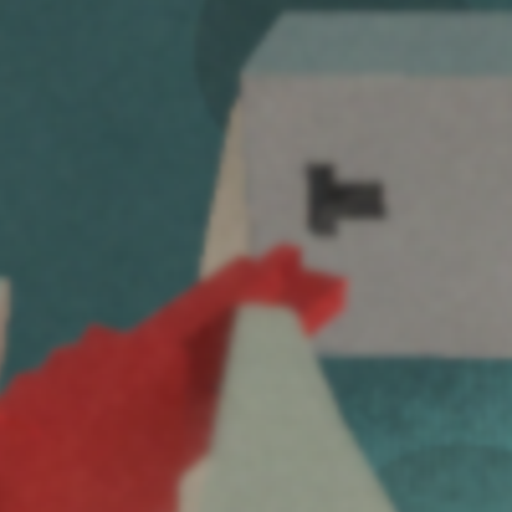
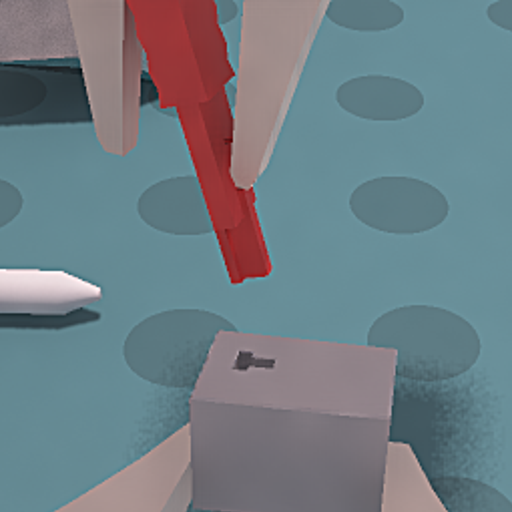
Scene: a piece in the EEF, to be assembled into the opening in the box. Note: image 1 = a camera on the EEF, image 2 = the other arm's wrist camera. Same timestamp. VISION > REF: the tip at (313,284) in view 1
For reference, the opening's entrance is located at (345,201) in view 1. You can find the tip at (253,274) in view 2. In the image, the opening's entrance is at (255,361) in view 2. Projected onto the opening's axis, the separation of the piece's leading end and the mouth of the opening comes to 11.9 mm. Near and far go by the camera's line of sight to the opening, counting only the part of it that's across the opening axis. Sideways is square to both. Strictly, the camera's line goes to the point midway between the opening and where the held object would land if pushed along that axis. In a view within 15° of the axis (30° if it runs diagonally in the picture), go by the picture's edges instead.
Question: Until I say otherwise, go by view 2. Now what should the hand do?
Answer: Swing the piece's tail end 16 degrees to the right, pivoting on its tip. Turn it 8 degrees anticlockwise, as seen from its tail end. Shift the piece 0.0011 m away from the viewer. Then push it straight in.
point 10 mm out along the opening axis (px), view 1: (320,254)
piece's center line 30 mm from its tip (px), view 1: (37,497)
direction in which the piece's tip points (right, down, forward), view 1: [0.37, -0.42, 0.83]
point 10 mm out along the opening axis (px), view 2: (256,285)
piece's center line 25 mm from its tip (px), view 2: (185,46)
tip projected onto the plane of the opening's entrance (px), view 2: (252,365)
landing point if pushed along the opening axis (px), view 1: (344,219)
